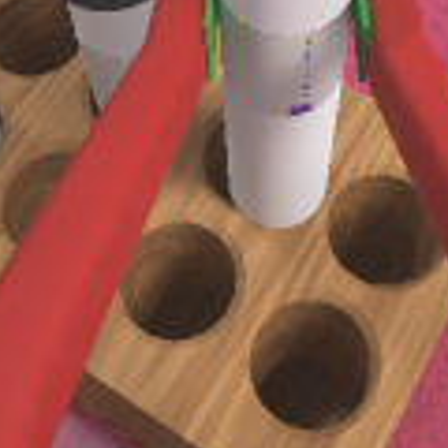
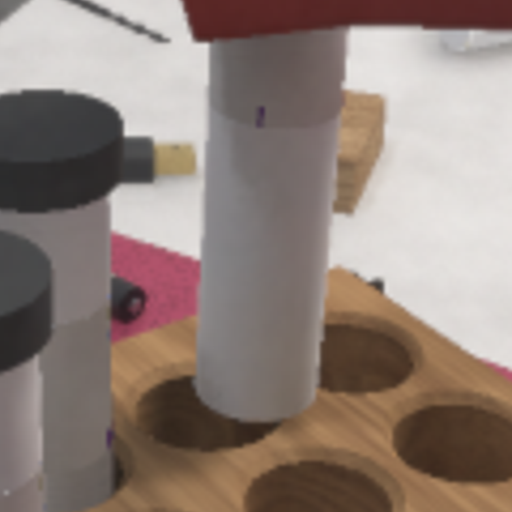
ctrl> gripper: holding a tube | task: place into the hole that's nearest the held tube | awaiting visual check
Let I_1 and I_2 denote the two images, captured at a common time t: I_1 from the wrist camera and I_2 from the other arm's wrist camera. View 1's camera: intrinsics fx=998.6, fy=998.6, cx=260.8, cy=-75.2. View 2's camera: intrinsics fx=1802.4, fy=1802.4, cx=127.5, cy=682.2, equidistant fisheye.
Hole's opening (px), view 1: (257, 153)
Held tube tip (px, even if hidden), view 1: (277, 181)
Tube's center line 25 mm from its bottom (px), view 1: (279, 136)
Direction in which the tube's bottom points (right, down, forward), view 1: [0.00, 0.59, 0.81]
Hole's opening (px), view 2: (205, 403)
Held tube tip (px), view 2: (255, 391)
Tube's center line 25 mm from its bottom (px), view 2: (263, 273)
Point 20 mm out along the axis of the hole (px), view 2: (207, 310)
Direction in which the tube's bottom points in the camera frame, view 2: [-0.02, 0.73, 0.68]
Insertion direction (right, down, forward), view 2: [0.00, 0.73, 0.68]
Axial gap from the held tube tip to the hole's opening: 2.2 mm
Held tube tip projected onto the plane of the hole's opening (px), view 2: (254, 401)
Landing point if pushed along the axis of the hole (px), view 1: (277, 185)
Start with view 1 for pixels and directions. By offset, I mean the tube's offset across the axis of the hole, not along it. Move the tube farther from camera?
Yes
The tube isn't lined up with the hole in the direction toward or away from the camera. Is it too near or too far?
Too near
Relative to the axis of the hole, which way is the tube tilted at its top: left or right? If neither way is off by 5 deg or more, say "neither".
neither
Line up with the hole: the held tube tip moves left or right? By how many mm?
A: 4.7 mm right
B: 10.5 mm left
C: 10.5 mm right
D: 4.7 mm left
D
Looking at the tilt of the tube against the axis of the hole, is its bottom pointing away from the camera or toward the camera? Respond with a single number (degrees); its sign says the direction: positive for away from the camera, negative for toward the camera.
1
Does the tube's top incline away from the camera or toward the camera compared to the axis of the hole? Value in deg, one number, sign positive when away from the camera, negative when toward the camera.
-1
